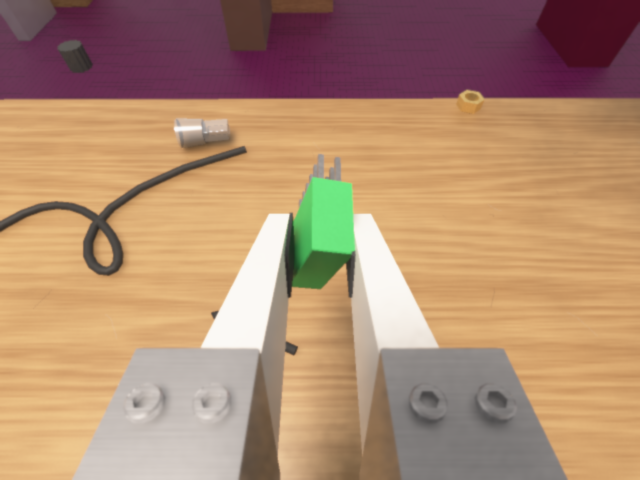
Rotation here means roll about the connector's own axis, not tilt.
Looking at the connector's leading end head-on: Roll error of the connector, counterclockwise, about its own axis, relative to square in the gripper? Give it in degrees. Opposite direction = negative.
15
